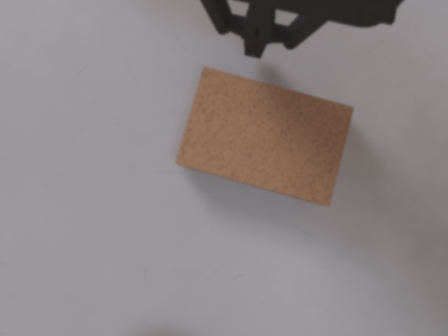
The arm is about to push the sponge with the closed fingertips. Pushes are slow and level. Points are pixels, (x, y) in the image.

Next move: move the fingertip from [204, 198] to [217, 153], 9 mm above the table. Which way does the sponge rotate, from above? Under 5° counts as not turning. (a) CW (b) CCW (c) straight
a
